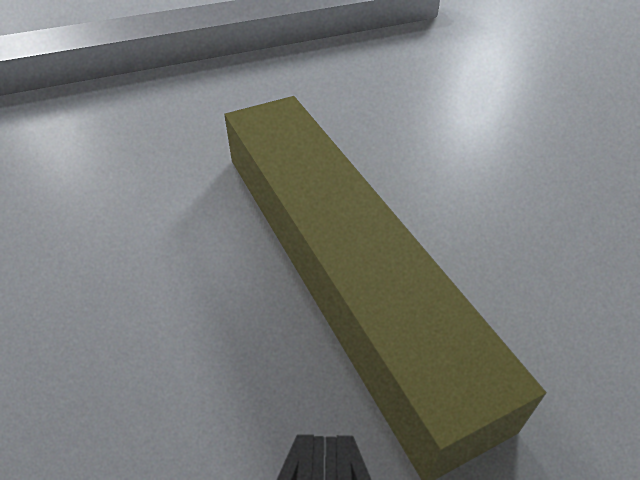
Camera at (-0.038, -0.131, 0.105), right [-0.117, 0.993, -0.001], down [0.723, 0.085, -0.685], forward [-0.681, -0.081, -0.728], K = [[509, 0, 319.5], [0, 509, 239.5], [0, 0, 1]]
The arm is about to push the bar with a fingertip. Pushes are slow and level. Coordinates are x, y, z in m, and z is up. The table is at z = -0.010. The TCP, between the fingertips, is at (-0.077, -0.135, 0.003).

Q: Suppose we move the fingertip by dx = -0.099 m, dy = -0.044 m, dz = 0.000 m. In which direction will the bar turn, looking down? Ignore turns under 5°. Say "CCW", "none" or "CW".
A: none

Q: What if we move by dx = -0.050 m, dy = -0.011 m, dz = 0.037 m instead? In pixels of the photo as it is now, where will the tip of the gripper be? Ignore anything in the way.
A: (300, 140)

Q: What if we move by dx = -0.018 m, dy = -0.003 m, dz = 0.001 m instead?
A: (320, 363)

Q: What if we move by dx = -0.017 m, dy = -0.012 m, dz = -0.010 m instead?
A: (283, 386)

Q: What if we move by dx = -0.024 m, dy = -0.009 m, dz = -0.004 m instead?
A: (297, 347)

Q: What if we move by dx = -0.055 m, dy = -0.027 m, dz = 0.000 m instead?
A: (250, 235)
